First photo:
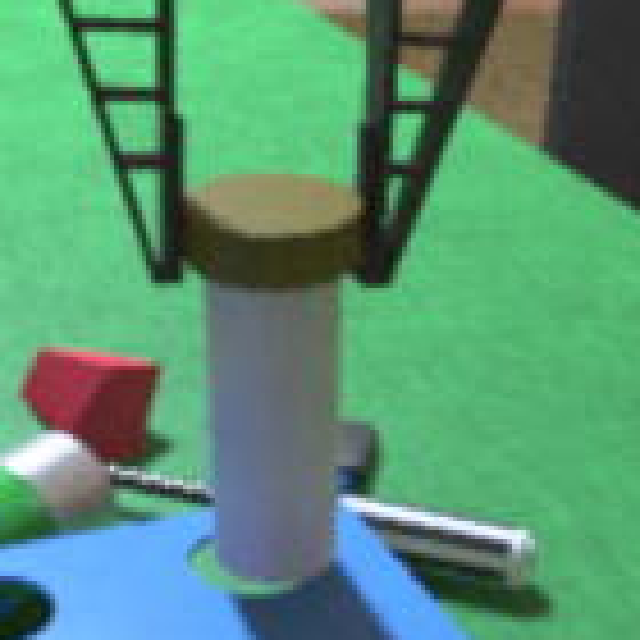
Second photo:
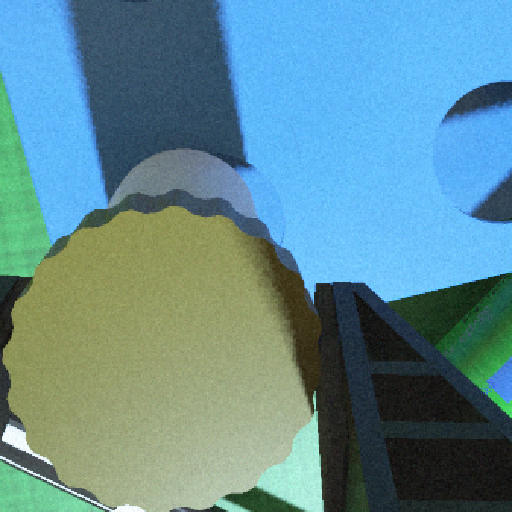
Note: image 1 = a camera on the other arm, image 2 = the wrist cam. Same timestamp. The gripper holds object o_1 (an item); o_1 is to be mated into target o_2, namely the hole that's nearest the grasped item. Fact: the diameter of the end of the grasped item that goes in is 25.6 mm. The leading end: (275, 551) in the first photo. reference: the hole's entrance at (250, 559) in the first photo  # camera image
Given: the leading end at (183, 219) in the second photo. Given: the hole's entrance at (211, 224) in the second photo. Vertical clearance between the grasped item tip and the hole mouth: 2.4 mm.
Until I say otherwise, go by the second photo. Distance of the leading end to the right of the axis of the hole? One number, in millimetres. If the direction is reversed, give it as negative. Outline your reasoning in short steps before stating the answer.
Leading end at (183, 219), hole at (211, 224)
Gap along the axis ≈ 2.4 mm
Pushed straight in, it lands at (184, 216)
Its miss has a component of 27.5 px to the left
Scale that way ≈ 5.58 px/mm
Offset = 27.5 / 5.58 = 4.9 mm
Answer: -4.9
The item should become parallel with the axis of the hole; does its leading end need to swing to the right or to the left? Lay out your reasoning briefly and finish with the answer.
Leading end at (183, 219)
50 mm back along its center line: (174, 295)
If it were straight, that would be at (159, 314)
The difference has a component of 15.1 px to the right
At about 7.96 px/mm, that's 15.1 / 7.96 = 1.9 mm
Its back end leans asin(1.9 / 50) = 2° that way, so its leading end points to the left
Answer: right
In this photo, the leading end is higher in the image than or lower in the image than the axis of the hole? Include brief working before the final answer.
Leading end at (183, 219), hole at (211, 224)
Gap along the axis ≈ 2.4 mm
Pushed straight in, it lands at (184, 216)
Its miss has a component of 8.1 px toward the top of the picture
Scale that way ≈ 5.4 px/mm
Offset = 8.1 / 5.4 = 1.5 mm
Answer: higher
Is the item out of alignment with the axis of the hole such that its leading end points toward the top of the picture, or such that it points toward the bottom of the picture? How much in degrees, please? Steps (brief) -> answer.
Leading end at (183, 219)
50 mm back along its center line: (174, 295)
If it were straight, that would be at (159, 314)
The difference has a component of 18.3 px toward the top of the picture
At about 7.59 px/mm, that's 18.3 / 7.59 = 2.4 mm
Its back end leans asin(2.4 / 50) = 3° that way, so its leading end points toward the bottom of the picture
Answer: down, 3°
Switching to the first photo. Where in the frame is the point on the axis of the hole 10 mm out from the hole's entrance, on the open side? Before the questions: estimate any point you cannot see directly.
(251, 517)
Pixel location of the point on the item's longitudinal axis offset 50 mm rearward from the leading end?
(273, 332)
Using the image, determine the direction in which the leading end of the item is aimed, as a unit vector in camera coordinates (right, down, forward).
[-0.03, 0.84, 0.54]
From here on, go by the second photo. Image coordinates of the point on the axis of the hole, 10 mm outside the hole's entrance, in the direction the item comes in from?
(210, 238)
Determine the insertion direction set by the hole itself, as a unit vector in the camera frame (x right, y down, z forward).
[-0.05, -0.16, 0.99]
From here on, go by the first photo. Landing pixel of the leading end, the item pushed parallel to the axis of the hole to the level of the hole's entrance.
(275, 561)
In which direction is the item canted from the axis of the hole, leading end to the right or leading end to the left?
right
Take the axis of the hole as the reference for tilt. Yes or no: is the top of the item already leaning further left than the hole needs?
yes
